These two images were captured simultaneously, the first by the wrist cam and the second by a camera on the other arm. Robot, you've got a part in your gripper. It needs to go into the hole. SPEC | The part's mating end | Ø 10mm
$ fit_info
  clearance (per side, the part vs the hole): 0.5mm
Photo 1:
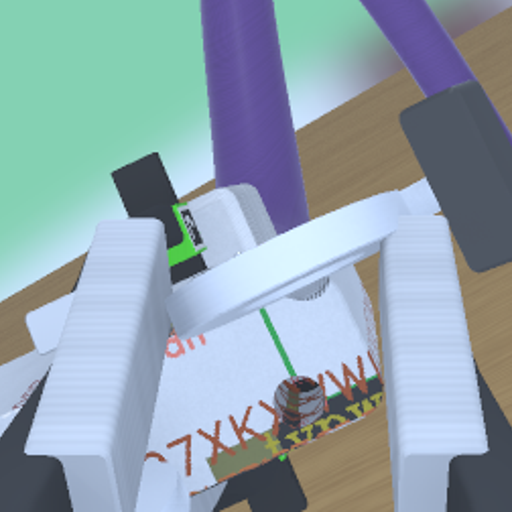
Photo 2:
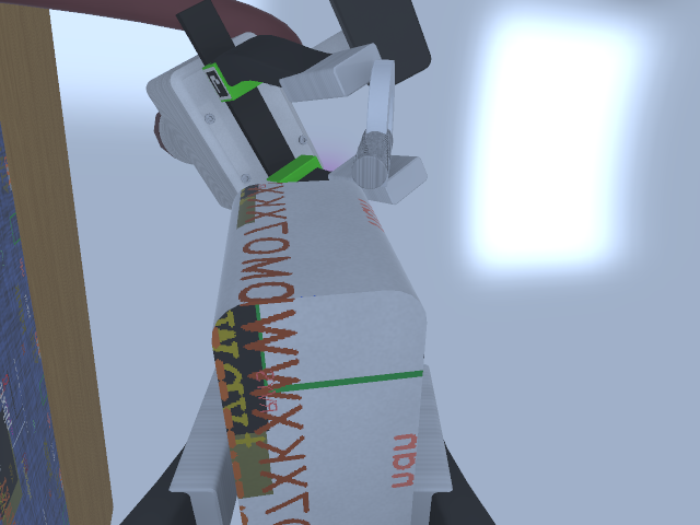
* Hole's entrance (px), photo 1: (299, 401)
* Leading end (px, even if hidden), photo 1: (305, 275)
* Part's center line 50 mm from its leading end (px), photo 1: (288, 262)
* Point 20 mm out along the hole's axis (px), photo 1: (295, 444)
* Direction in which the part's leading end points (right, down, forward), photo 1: [0.06, 0.30, 0.95]
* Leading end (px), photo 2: (368, 173)
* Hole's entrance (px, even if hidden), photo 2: (273, 250)
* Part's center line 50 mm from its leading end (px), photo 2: (383, 115)
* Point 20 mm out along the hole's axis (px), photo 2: (272, 220)
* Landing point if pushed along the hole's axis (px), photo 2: (378, 189)
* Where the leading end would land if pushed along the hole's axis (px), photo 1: (307, 257)
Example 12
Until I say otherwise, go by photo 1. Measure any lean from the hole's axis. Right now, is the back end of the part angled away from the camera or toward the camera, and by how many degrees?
Toward the camera, 17 degrees
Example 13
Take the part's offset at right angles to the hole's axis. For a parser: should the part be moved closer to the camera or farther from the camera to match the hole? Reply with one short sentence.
It should be moved farther from the camera.
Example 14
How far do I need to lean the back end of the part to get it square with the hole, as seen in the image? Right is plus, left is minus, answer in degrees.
3°
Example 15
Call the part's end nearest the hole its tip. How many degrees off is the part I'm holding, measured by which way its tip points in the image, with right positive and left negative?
3°
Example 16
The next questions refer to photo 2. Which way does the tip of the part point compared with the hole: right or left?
Left
